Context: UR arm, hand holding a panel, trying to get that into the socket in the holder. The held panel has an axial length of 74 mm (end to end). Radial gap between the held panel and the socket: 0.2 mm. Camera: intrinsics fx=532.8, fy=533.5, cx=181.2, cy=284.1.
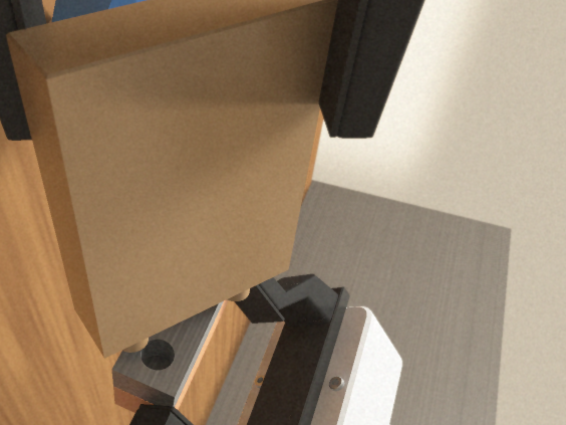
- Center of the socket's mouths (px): [182, 306]
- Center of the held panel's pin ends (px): [185, 315]
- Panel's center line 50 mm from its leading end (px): [183, 146]
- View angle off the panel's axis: 39 degrees
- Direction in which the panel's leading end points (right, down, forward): [0.01, 0.67, 0.74]
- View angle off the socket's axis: 31 degrees
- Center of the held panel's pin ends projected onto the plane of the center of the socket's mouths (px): [184, 318]

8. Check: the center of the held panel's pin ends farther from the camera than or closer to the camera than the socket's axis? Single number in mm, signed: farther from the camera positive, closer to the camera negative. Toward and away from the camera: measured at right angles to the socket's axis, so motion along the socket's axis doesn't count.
-3.5

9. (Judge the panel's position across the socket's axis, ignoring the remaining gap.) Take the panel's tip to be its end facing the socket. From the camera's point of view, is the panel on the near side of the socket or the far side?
The near side.

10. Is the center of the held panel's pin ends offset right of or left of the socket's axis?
Right

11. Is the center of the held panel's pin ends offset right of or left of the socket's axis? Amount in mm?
Right, 1.1 mm

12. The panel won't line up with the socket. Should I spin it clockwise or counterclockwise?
Spin it 36° counterclockwise.

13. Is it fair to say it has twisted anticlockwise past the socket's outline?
No

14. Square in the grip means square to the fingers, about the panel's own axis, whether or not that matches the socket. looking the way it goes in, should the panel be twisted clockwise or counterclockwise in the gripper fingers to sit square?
clockwise

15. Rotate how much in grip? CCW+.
-32°

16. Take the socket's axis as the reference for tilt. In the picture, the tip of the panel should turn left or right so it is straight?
left

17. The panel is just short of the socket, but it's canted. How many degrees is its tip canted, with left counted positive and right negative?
-6°

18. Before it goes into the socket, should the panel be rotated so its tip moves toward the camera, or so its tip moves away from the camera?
It should be rotated so its tip moves away from the camera.
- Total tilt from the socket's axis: 11 degrees
